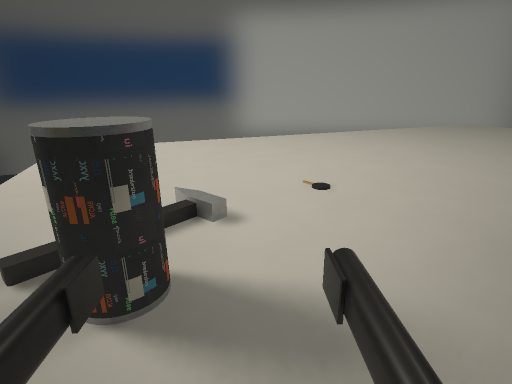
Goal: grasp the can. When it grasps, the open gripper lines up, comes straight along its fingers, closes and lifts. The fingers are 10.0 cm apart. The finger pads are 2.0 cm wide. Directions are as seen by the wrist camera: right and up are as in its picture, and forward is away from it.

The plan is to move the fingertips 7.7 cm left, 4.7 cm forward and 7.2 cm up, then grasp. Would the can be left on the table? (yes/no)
no

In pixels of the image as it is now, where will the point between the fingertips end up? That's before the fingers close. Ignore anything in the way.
(98, 132)

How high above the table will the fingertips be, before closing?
11.5 cm
